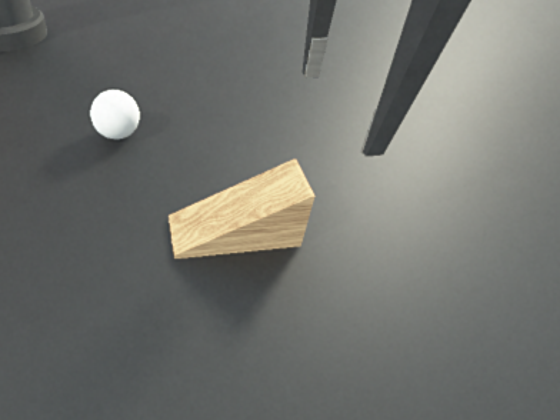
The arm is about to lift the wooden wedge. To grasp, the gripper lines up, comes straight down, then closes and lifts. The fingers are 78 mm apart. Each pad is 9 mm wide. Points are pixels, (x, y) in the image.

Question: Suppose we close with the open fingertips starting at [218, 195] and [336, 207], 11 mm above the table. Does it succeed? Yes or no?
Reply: No
